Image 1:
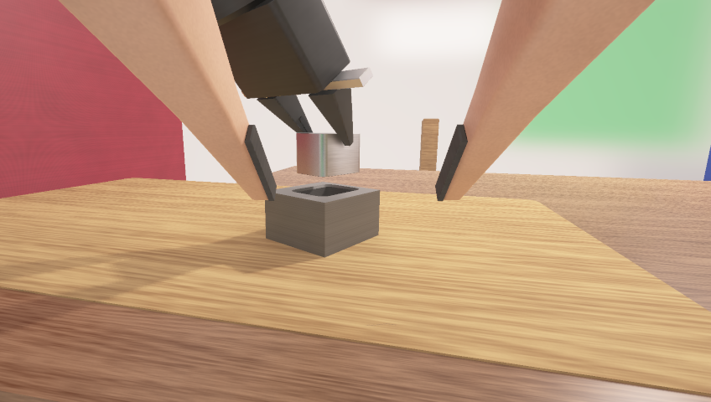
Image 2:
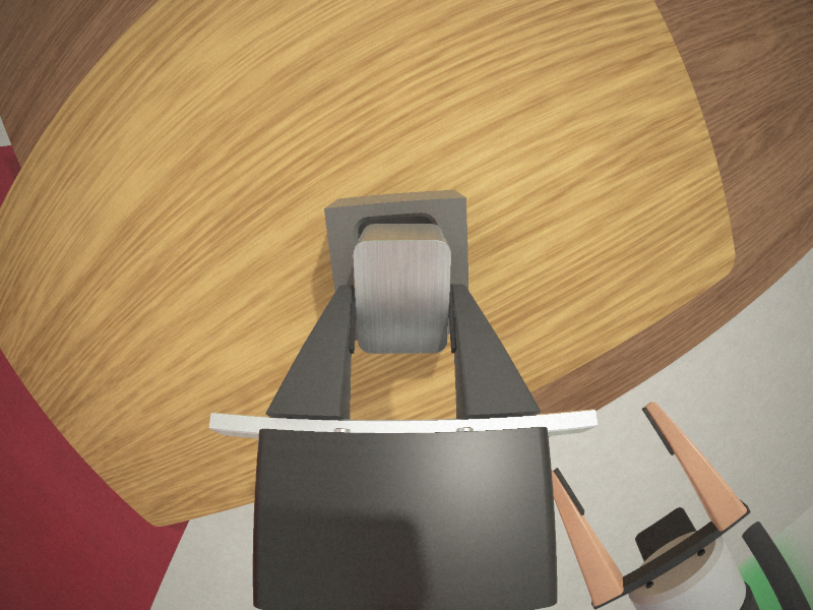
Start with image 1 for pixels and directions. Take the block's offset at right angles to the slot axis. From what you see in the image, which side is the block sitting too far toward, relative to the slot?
The right
